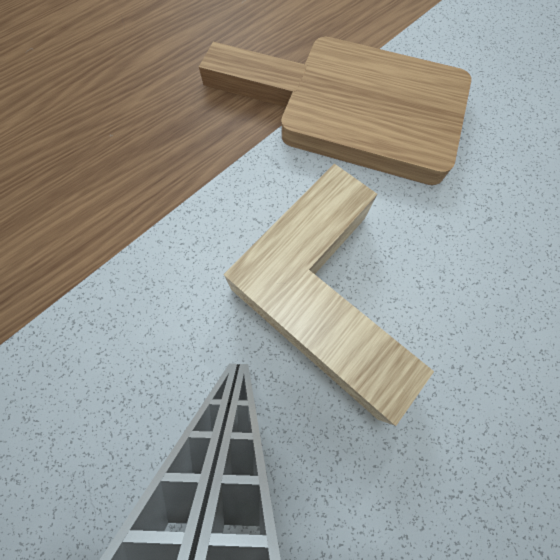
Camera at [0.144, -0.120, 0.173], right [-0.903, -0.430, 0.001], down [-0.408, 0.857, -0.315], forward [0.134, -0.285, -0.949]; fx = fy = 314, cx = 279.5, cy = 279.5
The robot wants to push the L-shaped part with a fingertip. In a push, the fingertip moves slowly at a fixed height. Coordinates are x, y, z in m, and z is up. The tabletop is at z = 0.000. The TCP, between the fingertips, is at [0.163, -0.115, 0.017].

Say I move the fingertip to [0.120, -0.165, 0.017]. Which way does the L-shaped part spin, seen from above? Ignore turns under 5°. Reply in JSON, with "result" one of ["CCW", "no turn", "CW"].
{"result": "CCW"}
